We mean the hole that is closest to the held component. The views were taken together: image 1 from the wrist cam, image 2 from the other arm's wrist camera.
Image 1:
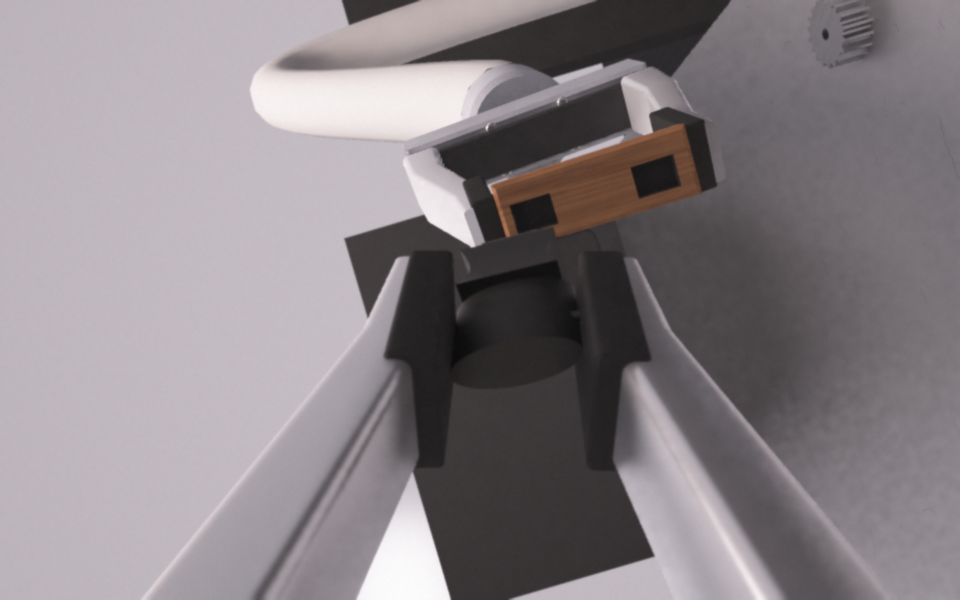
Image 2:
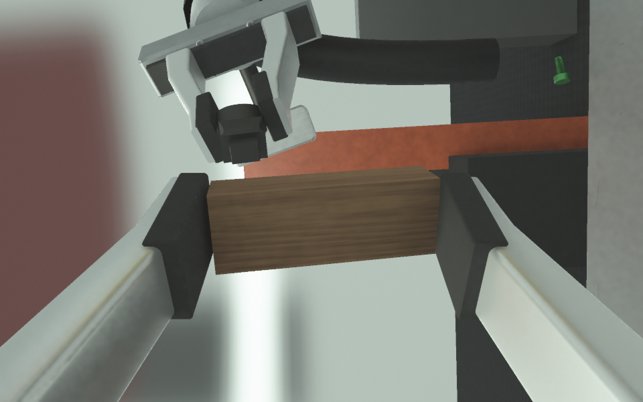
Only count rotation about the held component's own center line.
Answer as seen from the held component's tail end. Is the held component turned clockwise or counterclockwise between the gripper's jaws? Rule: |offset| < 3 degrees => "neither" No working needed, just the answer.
Counterclockwise

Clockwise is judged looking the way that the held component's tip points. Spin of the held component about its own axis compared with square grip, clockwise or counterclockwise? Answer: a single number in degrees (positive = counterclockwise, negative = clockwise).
16

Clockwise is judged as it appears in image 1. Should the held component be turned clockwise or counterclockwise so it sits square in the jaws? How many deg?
16 degrees clockwise

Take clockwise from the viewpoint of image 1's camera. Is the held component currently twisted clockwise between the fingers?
No
